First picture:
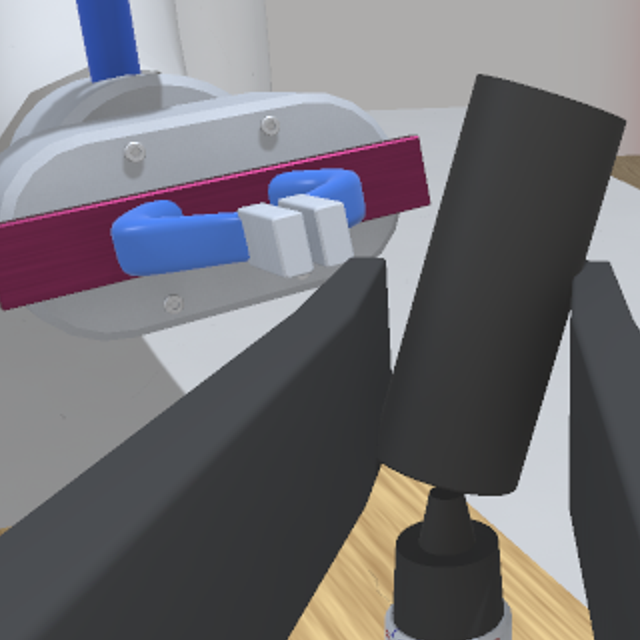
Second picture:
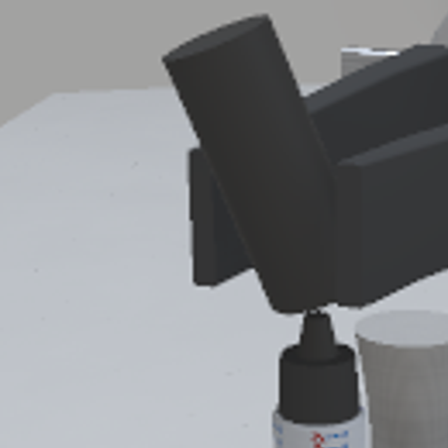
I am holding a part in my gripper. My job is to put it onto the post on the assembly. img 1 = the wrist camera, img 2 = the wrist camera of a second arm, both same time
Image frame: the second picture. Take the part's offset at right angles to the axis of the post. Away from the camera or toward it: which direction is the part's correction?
Toward the camera.

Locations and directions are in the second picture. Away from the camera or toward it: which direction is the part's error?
Away from the camera.

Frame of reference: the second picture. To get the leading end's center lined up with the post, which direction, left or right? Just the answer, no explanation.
left

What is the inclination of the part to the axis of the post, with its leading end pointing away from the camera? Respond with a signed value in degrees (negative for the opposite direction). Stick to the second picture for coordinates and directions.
4

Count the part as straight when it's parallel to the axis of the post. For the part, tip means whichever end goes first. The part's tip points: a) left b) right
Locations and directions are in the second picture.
b

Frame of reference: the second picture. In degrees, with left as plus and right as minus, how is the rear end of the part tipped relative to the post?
+19°
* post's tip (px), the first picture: (446, 491)
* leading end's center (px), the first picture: (444, 469)
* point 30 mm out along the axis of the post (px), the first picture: (442, 238)
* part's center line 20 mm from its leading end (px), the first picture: (493, 299)
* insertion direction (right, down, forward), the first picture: [-0.03, 0.94, 0.35]
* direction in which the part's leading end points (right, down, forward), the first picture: [-0.29, 0.95, 0.13]
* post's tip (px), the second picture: (316, 314)
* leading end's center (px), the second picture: (321, 288)
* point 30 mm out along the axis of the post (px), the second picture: (310, 125)
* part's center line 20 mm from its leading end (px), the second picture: (273, 173)
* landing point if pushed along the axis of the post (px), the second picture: (322, 311)
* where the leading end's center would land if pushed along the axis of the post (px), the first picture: (444, 499)

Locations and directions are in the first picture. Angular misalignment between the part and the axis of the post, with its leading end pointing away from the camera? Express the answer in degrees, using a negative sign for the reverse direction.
-11
